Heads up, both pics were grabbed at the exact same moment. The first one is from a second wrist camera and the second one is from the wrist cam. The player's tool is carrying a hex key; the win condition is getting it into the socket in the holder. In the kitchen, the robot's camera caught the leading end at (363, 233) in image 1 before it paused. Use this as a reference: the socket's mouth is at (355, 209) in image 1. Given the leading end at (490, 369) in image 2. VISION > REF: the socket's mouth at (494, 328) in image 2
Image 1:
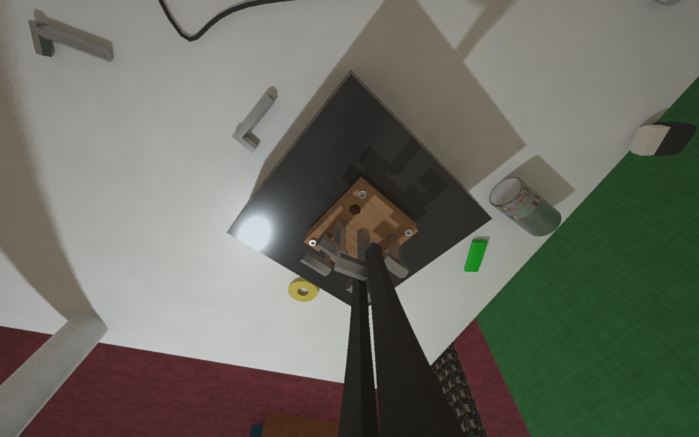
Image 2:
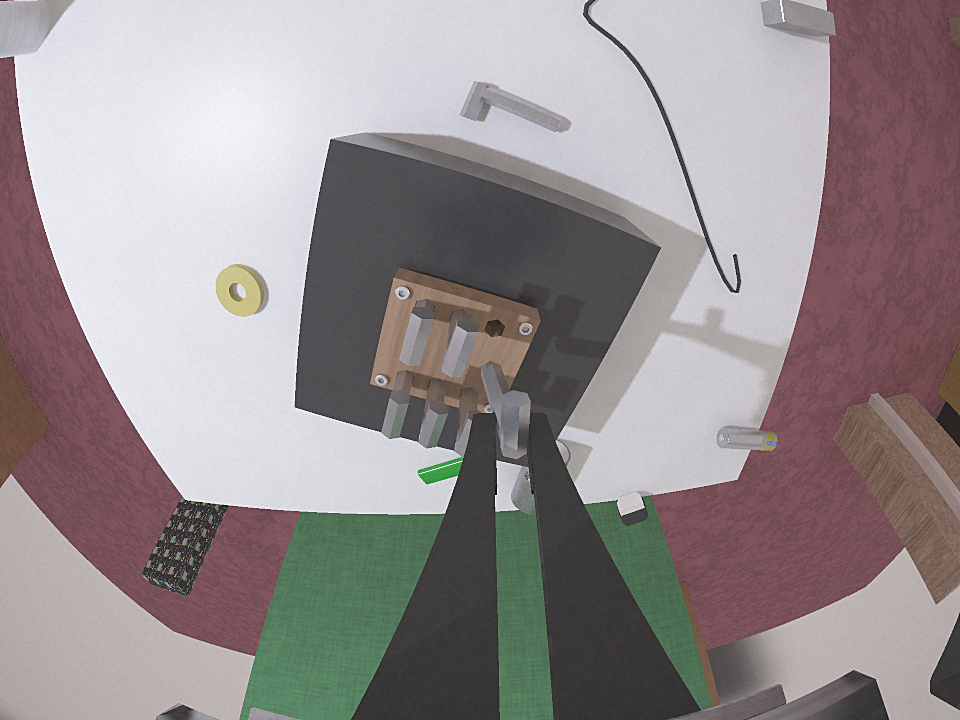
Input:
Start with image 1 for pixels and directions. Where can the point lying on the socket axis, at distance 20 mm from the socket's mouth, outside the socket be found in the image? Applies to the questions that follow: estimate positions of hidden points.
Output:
(355, 224)
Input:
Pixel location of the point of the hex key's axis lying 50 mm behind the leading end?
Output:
(366, 276)
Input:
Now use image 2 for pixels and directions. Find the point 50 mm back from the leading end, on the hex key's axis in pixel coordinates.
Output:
(516, 446)
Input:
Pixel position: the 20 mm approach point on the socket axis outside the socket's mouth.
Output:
(495, 351)
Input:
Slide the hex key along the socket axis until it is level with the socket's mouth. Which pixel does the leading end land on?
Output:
(489, 340)
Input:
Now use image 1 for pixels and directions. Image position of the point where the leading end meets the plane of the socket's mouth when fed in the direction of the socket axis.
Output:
(361, 214)
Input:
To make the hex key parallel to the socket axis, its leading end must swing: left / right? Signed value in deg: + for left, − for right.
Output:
0
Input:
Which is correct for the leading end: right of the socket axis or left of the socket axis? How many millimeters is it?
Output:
right, 4.9 mm
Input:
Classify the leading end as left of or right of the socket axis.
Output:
right
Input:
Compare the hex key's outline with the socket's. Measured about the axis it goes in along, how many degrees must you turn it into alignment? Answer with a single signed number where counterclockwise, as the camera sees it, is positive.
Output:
-18 degrees
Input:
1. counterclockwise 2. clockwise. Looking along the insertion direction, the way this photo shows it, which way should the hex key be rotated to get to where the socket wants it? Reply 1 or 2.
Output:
2
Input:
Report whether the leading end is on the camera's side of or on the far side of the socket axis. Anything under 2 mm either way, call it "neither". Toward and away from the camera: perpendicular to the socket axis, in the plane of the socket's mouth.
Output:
far side
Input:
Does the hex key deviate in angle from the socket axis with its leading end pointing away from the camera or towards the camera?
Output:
away
